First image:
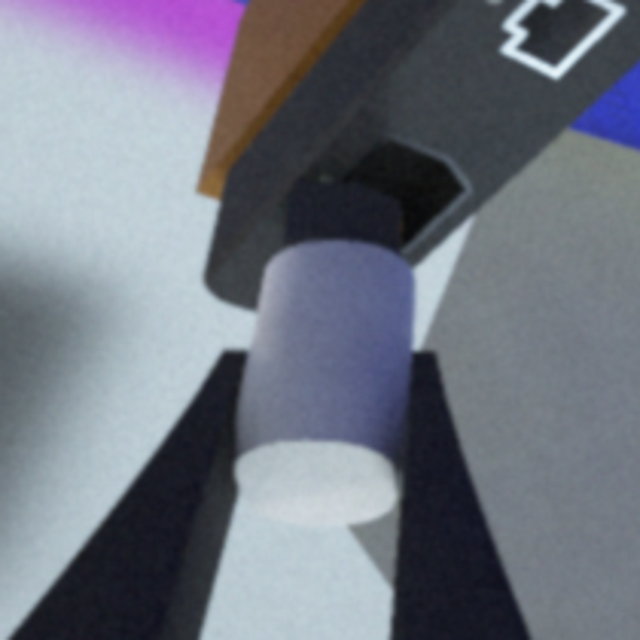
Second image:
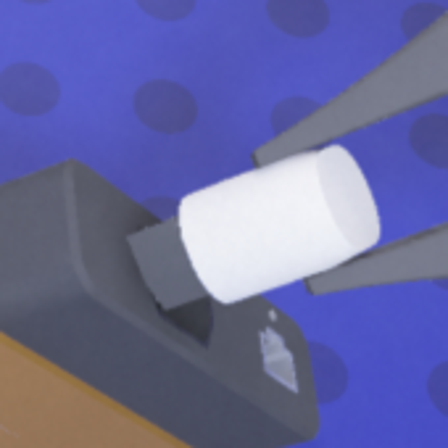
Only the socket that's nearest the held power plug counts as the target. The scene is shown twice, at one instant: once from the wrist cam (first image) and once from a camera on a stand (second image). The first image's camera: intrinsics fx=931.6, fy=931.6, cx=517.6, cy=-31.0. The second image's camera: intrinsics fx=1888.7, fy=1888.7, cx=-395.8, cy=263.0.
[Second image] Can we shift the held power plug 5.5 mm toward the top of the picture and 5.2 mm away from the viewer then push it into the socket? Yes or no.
No. That move goes the wrong way. Turn the held power plug 32° clockwise, as seen from its tail end. Move the held power plug 5.5 mm toward the bottom of the picture and 5.2 mm away from the viewer. Then push it straight in.
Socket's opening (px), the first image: (390, 203)
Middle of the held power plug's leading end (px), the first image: (350, 233)
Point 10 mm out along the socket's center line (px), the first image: (387, 263)
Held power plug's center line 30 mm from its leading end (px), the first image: (323, 443)
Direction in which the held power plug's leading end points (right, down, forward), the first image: [-0.03, -0.63, 0.77]
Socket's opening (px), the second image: (178, 291)
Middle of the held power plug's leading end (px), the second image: (165, 264)
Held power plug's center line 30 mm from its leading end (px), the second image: (321, 207)
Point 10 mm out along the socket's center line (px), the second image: (228, 275)
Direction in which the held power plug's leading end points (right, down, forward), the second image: [-0.71, 0.33, 0.62]
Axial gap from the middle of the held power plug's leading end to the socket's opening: 1.6 mm
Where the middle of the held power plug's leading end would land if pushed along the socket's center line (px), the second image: (157, 266)
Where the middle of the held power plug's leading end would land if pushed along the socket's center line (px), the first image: (351, 224)
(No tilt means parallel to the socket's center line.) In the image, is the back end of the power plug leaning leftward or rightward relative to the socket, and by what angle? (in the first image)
Leftward, 2°
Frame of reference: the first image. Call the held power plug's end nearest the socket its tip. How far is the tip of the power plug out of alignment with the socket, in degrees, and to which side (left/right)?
2 degrees, right
